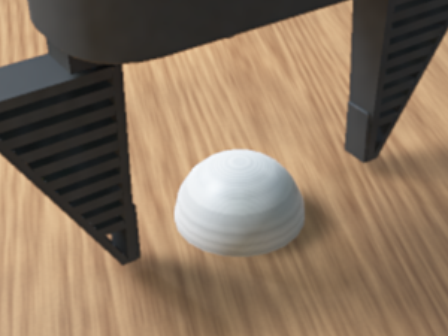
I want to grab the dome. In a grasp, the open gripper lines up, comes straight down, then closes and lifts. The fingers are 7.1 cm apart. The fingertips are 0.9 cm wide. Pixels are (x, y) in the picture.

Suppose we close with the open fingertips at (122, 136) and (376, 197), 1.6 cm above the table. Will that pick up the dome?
No
